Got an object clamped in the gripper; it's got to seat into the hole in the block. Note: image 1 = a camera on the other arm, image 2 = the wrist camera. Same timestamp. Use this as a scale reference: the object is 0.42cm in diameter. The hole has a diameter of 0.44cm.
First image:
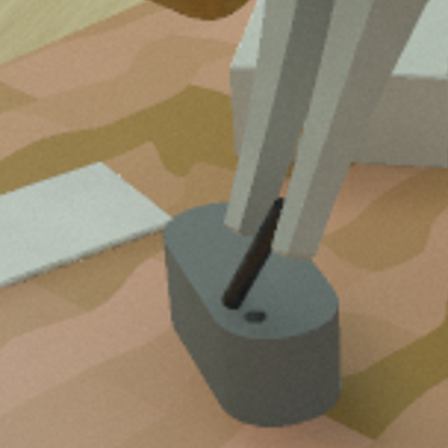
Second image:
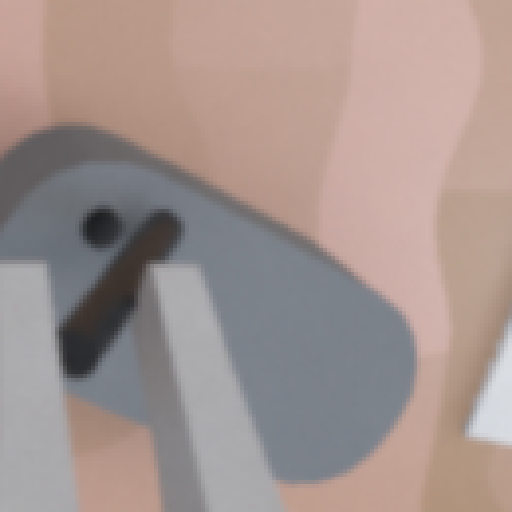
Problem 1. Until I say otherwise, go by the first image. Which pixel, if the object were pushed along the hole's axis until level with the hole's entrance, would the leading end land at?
[231, 306]
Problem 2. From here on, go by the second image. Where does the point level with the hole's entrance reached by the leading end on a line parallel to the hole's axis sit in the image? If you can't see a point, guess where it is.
[161, 225]
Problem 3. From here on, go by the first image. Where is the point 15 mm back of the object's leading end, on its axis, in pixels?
[258, 252]
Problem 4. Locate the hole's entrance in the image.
[255, 316]
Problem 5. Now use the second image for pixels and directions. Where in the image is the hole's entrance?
[102, 228]
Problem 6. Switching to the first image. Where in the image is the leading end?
[231, 301]
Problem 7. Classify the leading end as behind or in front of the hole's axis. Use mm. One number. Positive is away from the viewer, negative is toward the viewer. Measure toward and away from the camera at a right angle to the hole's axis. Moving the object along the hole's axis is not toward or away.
4.1
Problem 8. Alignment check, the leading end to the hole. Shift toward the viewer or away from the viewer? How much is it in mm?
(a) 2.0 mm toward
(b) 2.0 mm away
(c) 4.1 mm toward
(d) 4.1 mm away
c
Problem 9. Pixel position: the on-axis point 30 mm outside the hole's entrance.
[246, 178]
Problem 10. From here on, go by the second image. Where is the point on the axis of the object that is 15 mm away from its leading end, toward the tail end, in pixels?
[122, 286]
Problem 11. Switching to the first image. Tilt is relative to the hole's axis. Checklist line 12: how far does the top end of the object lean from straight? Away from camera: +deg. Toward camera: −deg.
-18°
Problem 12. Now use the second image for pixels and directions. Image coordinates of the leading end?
[163, 228]
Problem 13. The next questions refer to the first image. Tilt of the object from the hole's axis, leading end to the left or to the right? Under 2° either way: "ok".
Left
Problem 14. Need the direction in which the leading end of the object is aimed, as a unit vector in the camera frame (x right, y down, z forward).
[-0.43, 0.56, 0.71]
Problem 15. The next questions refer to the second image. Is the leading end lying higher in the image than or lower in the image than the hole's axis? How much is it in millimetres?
Higher, 0.3 mm
